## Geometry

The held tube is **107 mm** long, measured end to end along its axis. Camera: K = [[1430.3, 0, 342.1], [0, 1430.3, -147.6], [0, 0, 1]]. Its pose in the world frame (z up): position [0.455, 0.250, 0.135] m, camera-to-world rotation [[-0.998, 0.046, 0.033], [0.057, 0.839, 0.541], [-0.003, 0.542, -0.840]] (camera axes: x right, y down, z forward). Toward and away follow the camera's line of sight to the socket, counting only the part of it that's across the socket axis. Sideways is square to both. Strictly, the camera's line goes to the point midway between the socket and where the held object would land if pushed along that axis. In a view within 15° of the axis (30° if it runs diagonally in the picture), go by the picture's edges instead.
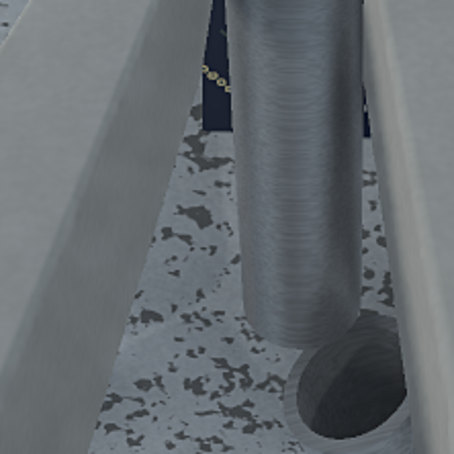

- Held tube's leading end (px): (302, 299)
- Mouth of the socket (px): (354, 381)
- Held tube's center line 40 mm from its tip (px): (296, 46)
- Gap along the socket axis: 5.2 mm
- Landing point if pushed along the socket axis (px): (319, 326)
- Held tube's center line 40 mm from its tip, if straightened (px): (151, 65)
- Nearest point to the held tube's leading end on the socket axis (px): (337, 354)
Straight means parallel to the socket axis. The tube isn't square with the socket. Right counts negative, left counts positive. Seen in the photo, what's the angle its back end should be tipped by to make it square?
20°
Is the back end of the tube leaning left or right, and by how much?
Right, 20°
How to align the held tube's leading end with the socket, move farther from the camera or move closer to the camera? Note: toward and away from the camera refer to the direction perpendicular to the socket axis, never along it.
Closer
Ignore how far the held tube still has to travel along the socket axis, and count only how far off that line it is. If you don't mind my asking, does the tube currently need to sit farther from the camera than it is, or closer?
closer
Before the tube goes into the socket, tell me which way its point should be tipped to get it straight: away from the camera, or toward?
Toward
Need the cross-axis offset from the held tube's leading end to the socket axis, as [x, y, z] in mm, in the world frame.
[-4.4, -1.5, 9.2]
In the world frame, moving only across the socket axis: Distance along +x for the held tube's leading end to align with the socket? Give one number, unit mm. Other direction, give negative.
-4.4
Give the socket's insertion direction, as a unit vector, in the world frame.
[-0.33, 0.94, 0.00]
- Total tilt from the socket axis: 23 degrees
